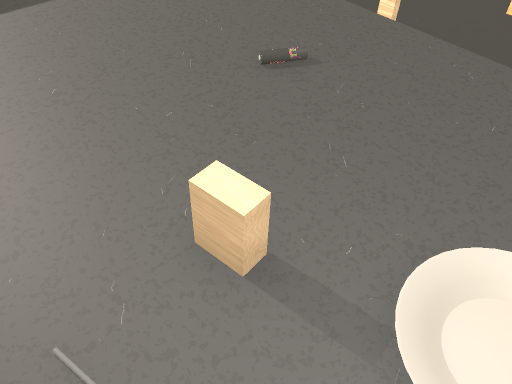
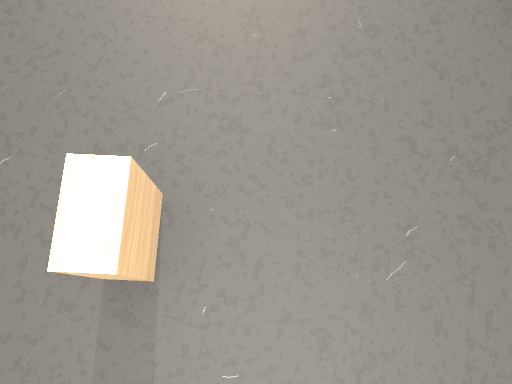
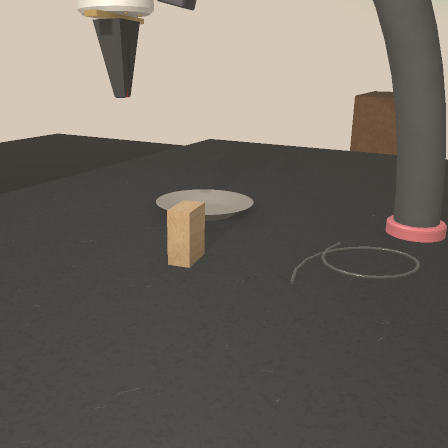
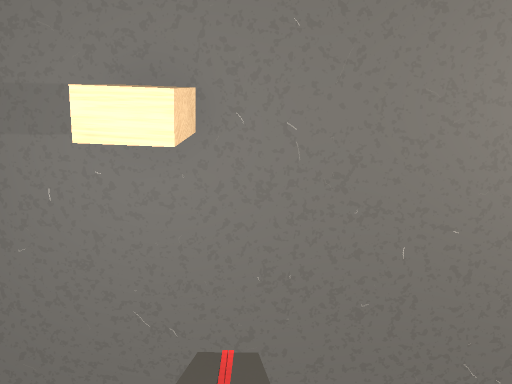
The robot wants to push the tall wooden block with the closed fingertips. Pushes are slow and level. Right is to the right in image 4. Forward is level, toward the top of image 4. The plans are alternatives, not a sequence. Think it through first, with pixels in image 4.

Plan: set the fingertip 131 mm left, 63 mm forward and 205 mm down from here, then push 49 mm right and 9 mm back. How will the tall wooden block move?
Center of mass: (141, 111)
Path: (56, 91) to (129, 105)
The line of the push goes through the center of mass.
That leaves almost no lever to turn it.
Answer: It slides along with almost no turn.

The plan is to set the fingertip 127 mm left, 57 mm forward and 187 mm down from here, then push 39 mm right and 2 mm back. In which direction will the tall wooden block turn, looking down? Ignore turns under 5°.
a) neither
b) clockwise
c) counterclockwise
Center of mass: (141, 111)
Path: (51, 102) to (112, 104)
Looking along the push, its line passes 3 mm left of the center of mass.
That leaves almost no lever to turn it.
Answer: a
